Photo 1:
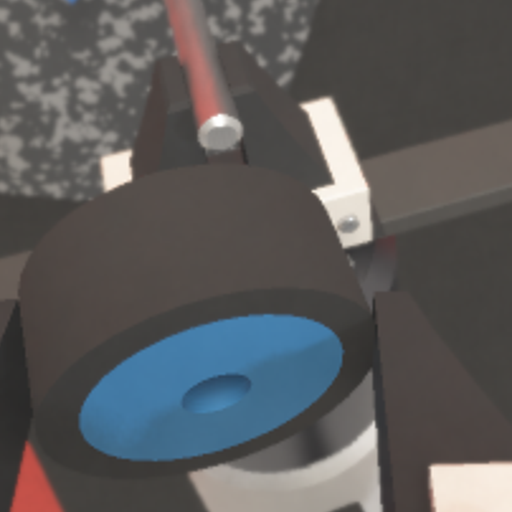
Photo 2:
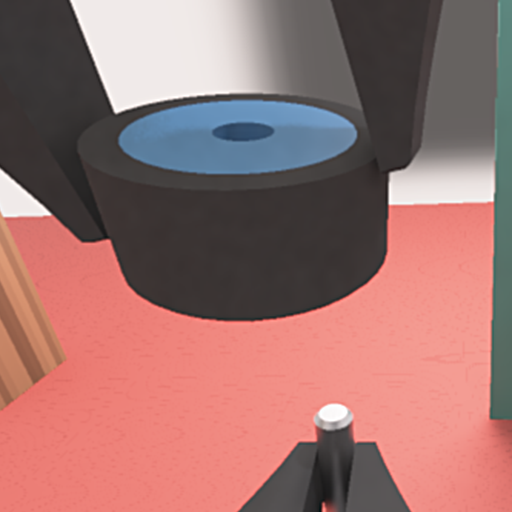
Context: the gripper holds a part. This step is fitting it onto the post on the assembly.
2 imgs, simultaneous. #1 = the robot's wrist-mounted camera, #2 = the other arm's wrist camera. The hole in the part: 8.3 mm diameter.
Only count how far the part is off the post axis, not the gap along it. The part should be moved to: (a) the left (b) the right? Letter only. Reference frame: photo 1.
b
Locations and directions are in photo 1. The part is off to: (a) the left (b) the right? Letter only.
a
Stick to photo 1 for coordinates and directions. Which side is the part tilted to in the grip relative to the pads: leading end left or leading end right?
left
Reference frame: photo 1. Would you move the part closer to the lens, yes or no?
No
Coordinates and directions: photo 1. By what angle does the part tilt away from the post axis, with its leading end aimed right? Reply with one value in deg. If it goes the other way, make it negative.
-3
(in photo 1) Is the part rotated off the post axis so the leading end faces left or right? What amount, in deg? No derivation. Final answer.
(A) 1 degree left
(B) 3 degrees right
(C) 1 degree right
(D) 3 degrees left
D
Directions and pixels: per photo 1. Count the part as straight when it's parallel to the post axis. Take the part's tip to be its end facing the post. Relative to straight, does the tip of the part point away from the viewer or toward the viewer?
toward
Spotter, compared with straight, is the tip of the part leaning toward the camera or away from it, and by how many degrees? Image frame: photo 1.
Toward the camera, 9°
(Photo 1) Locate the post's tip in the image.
[221, 137]
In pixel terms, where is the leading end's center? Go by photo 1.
[181, 268]
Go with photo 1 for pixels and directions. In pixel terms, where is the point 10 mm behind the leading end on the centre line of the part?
[200, 334]
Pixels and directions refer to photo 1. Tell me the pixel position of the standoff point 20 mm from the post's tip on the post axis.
[246, 223]
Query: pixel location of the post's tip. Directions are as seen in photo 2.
[332, 412]
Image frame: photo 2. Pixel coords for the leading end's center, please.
[261, 250]
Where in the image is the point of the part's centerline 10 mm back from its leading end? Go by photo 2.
[252, 189]
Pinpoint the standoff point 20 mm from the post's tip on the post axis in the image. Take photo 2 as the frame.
[322, 313]
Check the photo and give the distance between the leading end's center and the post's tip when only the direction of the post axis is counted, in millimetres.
29.1 mm
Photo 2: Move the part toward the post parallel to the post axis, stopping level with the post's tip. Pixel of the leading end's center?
[285, 399]
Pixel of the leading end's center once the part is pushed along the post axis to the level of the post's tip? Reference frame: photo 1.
[156, 133]
